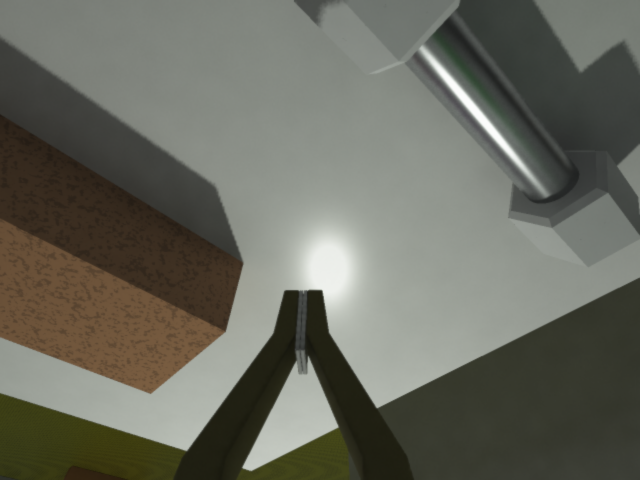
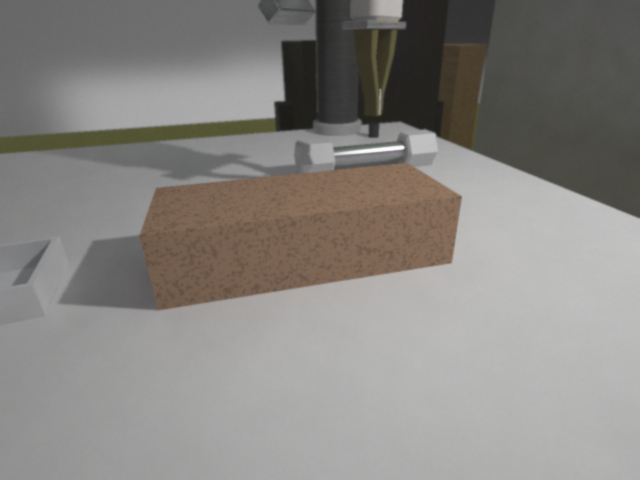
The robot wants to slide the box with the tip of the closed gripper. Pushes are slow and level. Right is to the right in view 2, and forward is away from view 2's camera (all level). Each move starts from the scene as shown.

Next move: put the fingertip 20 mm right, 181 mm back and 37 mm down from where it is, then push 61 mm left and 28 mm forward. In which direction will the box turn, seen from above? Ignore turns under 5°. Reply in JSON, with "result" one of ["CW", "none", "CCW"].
{"result": "CCW"}

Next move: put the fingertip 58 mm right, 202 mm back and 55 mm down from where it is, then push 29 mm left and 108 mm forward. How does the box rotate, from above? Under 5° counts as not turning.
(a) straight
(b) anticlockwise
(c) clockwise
b

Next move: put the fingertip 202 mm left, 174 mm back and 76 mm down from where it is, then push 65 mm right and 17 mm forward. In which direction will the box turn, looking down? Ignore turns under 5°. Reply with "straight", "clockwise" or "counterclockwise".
straight
